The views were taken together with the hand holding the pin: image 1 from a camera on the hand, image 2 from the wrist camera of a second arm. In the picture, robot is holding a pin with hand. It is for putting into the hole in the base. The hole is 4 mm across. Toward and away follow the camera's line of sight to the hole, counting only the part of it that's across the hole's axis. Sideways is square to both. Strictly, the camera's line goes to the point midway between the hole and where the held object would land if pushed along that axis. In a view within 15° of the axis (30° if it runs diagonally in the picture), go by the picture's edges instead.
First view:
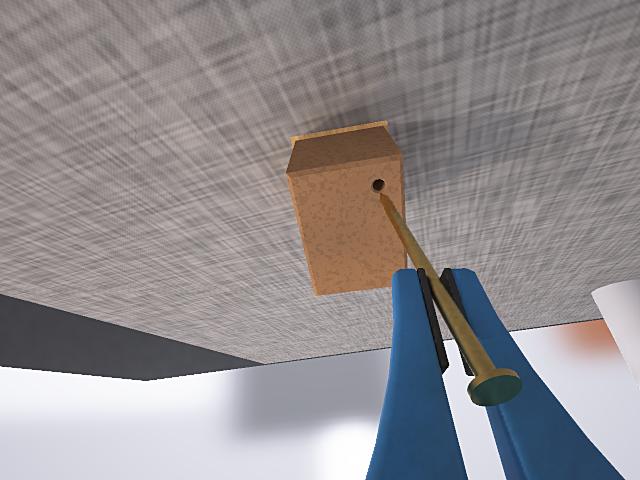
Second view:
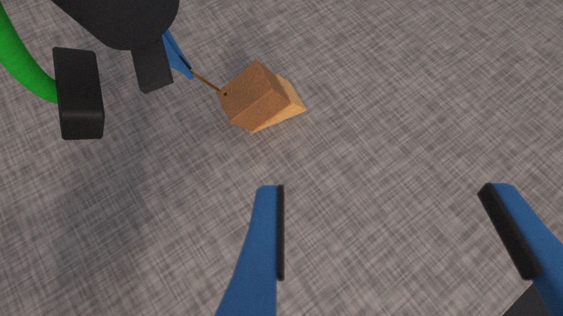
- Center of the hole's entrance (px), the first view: x=379, y=185
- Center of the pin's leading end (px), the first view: x=381, y=193
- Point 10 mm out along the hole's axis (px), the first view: x=383, y=198
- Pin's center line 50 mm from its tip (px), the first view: x=449, y=310
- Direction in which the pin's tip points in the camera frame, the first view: [-0.08, -0.52, 0.85]
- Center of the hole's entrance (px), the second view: x=224, y=93
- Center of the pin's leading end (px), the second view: x=220, y=91
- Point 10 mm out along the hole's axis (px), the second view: x=218, y=90
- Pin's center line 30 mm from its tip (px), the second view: x=199, y=77
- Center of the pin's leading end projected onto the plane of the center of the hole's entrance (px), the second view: x=224, y=93
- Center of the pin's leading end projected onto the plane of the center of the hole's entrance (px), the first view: x=378, y=185
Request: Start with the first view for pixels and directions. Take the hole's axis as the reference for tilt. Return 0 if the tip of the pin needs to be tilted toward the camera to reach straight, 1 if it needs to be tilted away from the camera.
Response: 1
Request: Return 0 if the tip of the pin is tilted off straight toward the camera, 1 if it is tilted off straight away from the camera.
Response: 0
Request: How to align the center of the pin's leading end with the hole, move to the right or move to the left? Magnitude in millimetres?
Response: Right, 0.3 mm
